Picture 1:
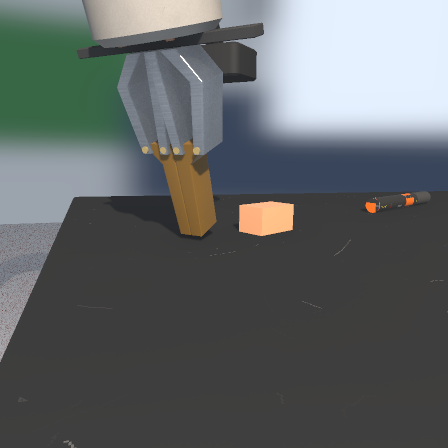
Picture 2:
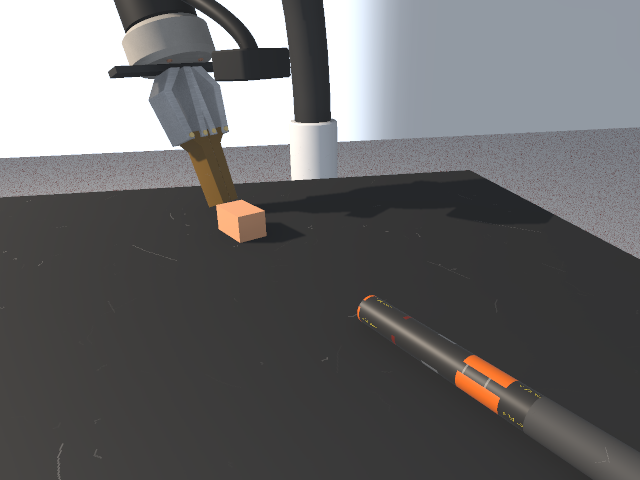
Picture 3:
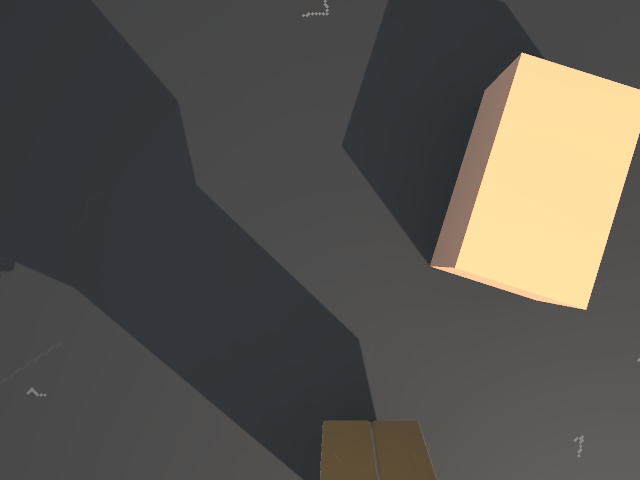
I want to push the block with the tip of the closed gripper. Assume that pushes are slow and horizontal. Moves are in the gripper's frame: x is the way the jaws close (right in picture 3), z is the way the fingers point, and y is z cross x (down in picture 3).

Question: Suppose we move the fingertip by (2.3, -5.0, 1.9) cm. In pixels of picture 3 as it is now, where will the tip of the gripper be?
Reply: (486, 201)

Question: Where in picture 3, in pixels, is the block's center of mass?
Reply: (529, 188)

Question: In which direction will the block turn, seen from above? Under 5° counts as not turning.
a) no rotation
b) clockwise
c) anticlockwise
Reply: b

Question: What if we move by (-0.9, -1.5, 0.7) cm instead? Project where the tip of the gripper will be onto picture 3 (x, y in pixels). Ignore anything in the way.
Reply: (322, 383)
